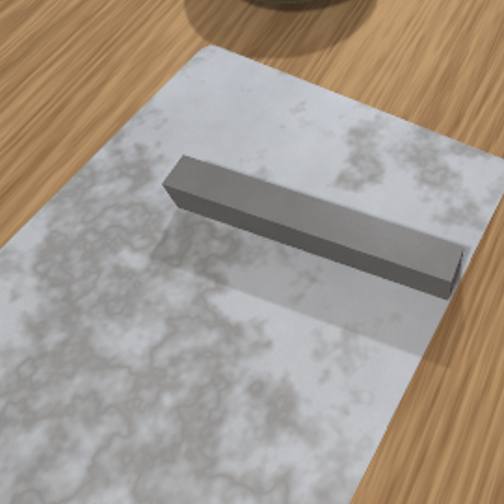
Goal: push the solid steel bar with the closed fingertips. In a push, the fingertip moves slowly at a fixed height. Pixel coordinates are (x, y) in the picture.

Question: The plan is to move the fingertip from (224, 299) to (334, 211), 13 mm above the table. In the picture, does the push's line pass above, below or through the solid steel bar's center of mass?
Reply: Through it

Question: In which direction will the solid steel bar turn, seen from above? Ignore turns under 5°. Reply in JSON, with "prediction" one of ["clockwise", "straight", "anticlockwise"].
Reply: {"prediction": "straight"}
